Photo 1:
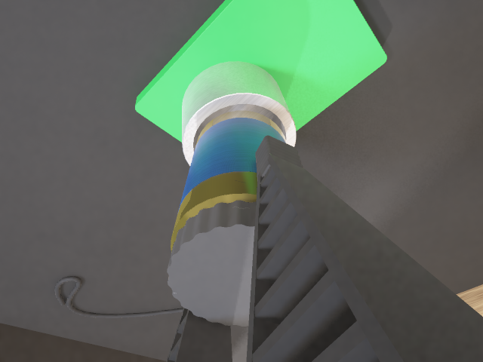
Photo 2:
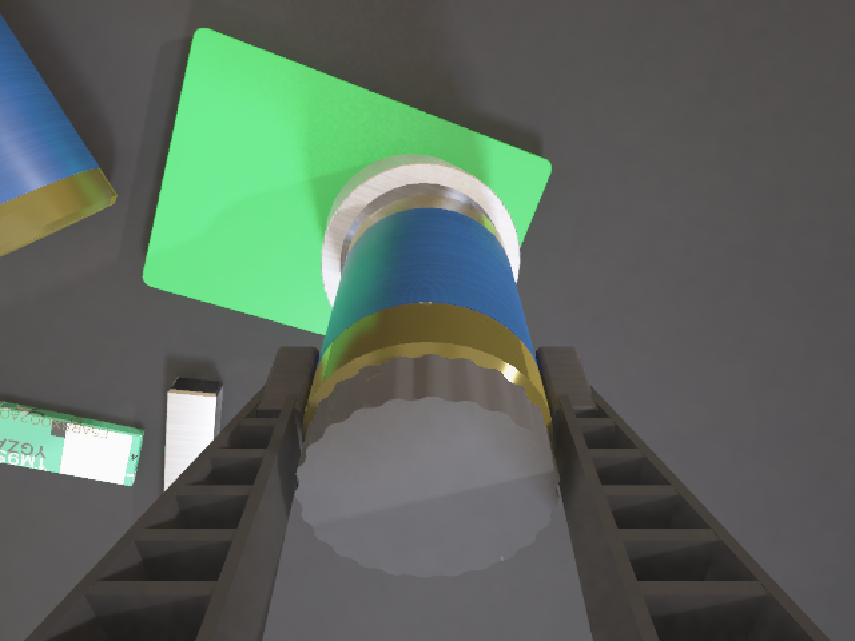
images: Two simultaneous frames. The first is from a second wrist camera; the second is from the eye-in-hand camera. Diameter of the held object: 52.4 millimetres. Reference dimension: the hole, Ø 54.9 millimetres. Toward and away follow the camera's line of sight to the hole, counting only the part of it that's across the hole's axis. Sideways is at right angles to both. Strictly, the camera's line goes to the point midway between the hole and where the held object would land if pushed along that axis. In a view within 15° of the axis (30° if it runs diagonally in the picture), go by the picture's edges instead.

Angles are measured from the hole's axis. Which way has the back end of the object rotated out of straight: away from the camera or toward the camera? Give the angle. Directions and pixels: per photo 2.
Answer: Away from the camera, 8°
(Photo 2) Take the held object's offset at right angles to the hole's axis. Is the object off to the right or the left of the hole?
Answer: It's off to the right.
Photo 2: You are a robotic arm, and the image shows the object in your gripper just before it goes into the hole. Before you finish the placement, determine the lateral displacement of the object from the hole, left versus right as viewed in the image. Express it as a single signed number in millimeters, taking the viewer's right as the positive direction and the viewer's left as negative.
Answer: +0.9 mm
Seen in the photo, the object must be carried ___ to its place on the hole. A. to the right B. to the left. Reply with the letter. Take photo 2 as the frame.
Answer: B
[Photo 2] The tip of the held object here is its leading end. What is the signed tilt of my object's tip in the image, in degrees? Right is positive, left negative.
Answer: 11°
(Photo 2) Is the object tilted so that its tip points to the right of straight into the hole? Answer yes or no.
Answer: yes
